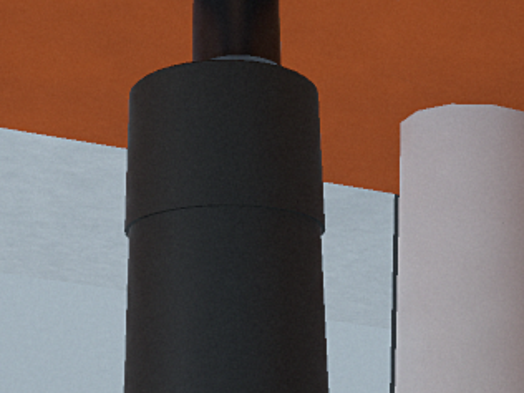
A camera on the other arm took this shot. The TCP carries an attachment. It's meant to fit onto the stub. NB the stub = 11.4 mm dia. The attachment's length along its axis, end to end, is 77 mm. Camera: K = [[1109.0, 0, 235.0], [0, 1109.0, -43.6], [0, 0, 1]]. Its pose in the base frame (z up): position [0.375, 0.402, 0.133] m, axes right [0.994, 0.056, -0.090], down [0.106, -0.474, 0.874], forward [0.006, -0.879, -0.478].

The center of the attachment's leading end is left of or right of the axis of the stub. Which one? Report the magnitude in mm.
2 mm left
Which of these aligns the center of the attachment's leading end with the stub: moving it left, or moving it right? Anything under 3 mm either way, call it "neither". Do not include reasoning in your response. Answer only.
neither
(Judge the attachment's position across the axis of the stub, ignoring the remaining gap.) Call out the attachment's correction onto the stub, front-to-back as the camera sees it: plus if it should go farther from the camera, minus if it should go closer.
+4 mm
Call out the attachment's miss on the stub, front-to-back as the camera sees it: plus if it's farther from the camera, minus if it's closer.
-4 mm
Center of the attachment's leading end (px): (223, 95)
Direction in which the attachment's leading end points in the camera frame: [-0.01, -0.88, 0.47]
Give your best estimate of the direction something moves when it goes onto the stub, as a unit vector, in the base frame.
[-0.10, 0.00, -0.99]
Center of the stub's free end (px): (237, 73)
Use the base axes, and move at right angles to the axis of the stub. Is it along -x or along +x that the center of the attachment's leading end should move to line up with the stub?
+x
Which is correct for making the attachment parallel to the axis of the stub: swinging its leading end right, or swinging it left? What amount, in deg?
0.0°
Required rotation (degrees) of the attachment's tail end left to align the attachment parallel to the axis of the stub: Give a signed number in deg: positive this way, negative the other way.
0.0
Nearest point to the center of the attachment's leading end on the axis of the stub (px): (237, 107)
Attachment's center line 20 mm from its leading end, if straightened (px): (225, 261)
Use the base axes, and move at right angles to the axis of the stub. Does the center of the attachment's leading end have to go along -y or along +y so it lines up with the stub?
-y
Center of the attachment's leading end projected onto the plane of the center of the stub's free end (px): (223, 59)
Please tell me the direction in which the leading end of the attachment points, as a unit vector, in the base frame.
[-0.10, 0.00, -0.99]
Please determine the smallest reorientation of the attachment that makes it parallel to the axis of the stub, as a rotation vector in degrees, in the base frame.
[0, 0, 0]
